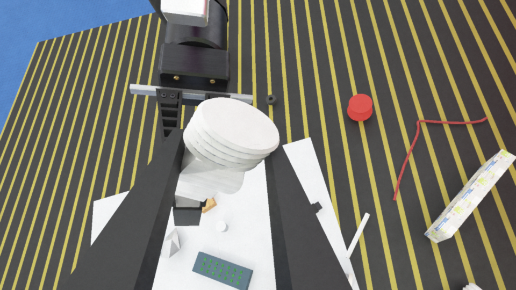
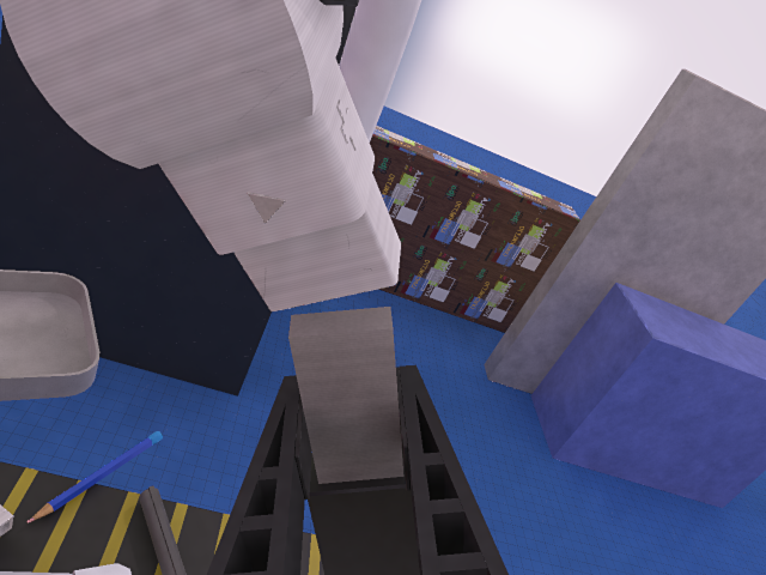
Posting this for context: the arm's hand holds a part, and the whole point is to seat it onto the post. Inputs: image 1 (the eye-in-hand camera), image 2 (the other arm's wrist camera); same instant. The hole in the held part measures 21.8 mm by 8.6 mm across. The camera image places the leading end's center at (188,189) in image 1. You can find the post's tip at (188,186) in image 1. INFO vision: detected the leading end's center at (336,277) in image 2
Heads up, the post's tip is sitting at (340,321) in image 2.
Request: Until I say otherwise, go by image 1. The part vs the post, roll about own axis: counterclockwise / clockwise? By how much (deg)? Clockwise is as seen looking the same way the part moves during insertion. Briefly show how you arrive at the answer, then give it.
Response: Across its leading end, its midline runs from (170,184) to (205,194)
Matched to the post, that would run from (170,187) to (205,191)
So it's rolled about 9° clockwise
Answer: clockwise, 9 deg
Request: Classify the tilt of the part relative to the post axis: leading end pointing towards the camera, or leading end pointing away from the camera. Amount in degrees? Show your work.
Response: Leading end at (188,189)
50 mm back along its center line: (212,160)
If it were straight, that would be at (189,162)
The difference has a component of 3.9 px away from the camera
At about 1.5 px/mm, that's 3.9 / 1.5 = 2.6 mm
Its tail end leans asin(2.6 / 50) = 3° that way, so its leading end points towards the camera
Answer: towards, 3 deg
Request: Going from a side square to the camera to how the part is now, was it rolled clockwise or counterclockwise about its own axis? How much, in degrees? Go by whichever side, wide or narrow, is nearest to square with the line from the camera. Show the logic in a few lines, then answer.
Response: Across its leading end, its midline runs from (170,184) to (205,194)
Square to the camera, that would run from (174,178) to (202,200)
So it's rolled about 25° counterclockwise
Answer: counterclockwise, 25 deg
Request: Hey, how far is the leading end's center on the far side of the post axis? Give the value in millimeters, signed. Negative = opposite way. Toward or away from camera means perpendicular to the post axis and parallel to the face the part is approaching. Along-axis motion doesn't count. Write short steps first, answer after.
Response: Image 1: leading end at (188,189), post at (188,186)
Image 2: leading end at (336,277), post at (340,321)
Let g be the gap along the axis, d the offset away from image 1's camera, and s the offset to the right in image 1
s ≈ 0.0 mm
In image 1 it looks -2.3 mm out along the axis: 0.33 g + 0.94 d = -2.3
In image 2 it looks 8.8 mm out along the axis: 0.79 g - 0.61 d + 0.04 s = 8.8
Solving: g = 7.3 mm, d = -5.0 mm
Answer: -5.0
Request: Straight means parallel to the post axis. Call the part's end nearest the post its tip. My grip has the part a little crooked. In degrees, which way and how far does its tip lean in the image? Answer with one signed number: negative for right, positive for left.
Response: 16°
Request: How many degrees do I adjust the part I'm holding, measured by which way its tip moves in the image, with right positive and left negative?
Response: 16°
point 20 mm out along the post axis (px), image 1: (188,176)
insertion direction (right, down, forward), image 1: [-0.22, 0.46, 0.86]
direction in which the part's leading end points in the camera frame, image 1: [-0.47, 0.48, 0.74]
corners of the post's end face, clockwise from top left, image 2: (291,314), (390,306), (393,328), (288,337)
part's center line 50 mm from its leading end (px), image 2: (209,29)
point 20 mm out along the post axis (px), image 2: (328,234)
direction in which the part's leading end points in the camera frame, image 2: [0.33, 0.73, 0.60]
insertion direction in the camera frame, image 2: [0.07, 0.82, 0.57]
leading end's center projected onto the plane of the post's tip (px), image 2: (340,306)
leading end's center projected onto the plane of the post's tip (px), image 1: (188,192)
